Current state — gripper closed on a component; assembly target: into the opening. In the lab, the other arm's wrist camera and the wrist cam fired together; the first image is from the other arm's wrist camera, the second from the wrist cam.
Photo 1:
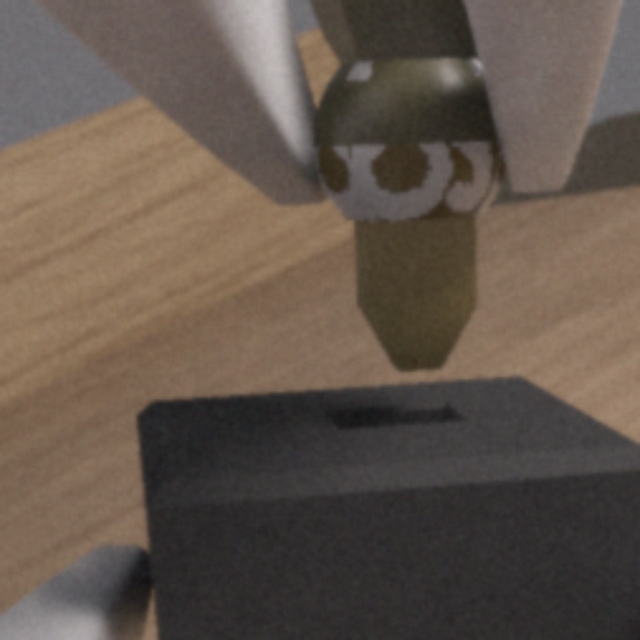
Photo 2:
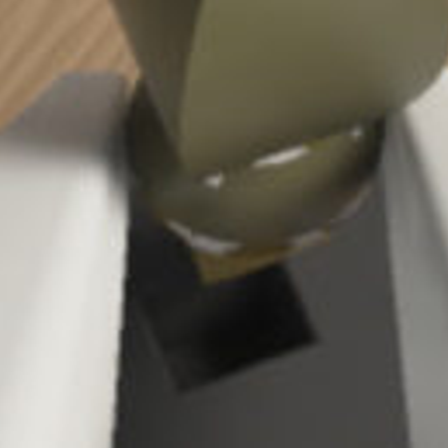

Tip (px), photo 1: [417, 368]
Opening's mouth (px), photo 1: [393, 415]
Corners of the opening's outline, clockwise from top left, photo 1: [327, 411], [442, 403], [463, 419], [340, 428]
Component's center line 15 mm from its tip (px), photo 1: [413, 199]
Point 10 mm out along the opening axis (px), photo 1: [390, 303]
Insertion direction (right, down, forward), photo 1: [0.03, 0.95, 0.32]
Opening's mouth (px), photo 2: [226, 318]
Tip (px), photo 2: [249, 252]
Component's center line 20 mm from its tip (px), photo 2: [255, 129]
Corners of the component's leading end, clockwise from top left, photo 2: [217, 245], [266, 228], [280, 259], [231, 277]
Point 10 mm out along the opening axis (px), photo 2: [227, 266]
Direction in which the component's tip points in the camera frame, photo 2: [-0.05, 0.47, 0.88]
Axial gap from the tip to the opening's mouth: 0.36 cm
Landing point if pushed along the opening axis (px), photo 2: [248, 271]
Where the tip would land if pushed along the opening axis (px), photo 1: [418, 407]
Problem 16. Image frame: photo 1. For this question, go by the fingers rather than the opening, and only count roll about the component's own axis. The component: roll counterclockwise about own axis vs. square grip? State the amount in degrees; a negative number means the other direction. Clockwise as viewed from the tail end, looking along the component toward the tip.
21.5
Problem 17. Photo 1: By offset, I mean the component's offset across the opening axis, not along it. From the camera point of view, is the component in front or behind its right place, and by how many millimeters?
Behind, 3.5 mm
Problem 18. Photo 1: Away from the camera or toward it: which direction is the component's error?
Away from the camera.
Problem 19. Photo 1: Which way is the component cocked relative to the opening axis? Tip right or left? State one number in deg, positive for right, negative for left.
-0.2
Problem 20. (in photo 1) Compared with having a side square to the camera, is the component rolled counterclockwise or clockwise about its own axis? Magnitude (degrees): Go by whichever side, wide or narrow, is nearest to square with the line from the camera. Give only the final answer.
12.1° counterclockwise
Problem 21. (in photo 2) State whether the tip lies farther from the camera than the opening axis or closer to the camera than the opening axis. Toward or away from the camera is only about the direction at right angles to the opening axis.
Farther
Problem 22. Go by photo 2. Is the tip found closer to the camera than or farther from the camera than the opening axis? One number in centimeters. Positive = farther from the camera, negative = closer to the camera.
0.39
